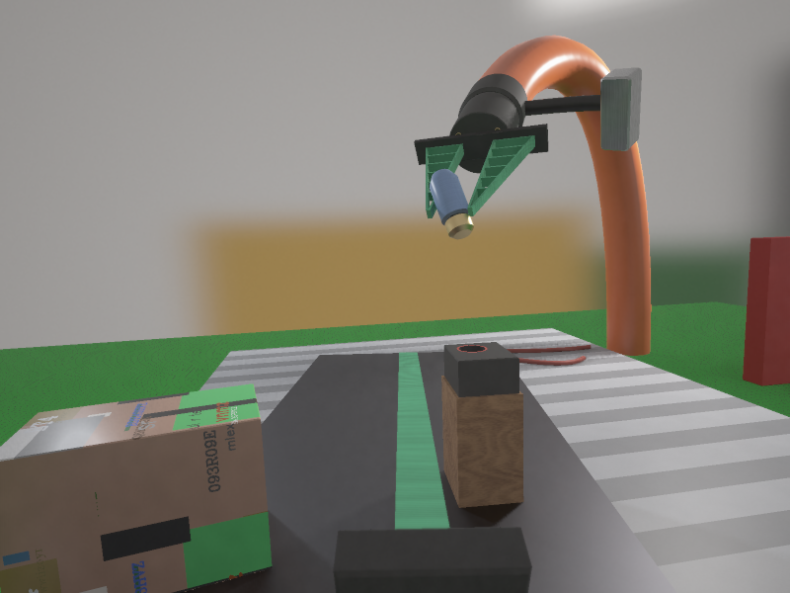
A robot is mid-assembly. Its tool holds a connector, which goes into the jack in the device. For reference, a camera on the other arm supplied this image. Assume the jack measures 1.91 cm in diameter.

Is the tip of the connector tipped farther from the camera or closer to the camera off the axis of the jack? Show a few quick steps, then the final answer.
If it were straight, the connector would be seen about 90° from end-on
It's seen about 115° from end-on
Its top leans 115 - 90 = 25° farther from the camera, so its tip points closer to the camera
So: closer
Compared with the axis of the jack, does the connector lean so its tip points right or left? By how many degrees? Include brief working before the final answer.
Tip at (462, 234)
50 mm back along its center line: (441, 176)
If it were straight, that would be at (461, 160)
The difference has a component of 20.9 px left
At about 1.42 px/mm, that's 20.9 / 1.42 = 14.7 mm
Its top leans asin(14.7 / 50) = 17° that way, so its tip points right
So: right, 17°
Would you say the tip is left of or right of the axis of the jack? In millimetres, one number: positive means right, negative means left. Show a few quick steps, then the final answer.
Tip at (462, 234), jack at (471, 348)
Gap along the axis ≈ 80.9 mm
Pushed straight in, it lands at (464, 348)
Its miss has a component of 7.2 px left
Scale that way ≈ 1.41 px/mm
Offset = 7.2 / 1.41 = 5.1 mm
So: -5.1
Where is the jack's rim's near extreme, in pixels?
(472, 351)
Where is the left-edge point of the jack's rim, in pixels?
(458, 348)
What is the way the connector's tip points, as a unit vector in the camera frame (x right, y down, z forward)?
[0.26, 0.90, -0.35]
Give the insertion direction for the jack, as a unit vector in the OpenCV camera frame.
[0.04, 0.99, 0.12]
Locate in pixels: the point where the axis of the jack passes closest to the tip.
(469, 234)
